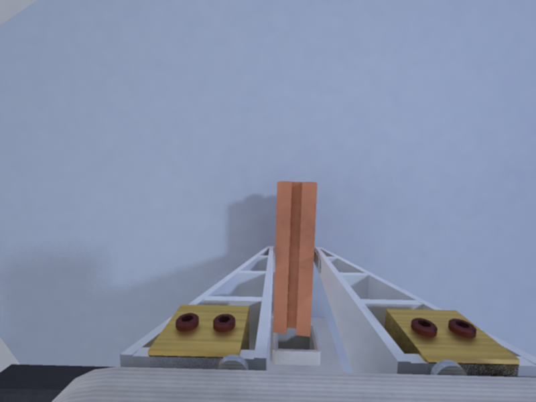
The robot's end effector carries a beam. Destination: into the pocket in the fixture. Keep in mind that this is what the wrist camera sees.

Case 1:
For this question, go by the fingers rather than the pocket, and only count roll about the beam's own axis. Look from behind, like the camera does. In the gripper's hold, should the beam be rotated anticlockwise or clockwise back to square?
It should be rotated anticlockwise by 7 degrees.

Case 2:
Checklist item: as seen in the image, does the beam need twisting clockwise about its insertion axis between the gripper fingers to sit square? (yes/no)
No

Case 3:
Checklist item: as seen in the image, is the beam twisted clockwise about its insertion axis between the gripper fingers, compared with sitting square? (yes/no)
Yes

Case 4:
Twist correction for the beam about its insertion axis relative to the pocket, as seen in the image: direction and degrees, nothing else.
counterclockwise 7°

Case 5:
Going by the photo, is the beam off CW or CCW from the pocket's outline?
It's off 7° CW.

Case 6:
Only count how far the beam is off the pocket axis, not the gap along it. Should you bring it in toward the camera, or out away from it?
Out away from it

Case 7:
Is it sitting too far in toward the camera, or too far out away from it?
Too far in toward the camera

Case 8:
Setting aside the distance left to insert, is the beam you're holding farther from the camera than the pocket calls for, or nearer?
Nearer

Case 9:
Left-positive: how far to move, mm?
-1.9 mm

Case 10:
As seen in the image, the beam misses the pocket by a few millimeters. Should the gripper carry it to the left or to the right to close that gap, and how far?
To the right, 1.9 mm

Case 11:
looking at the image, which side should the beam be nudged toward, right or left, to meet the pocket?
right
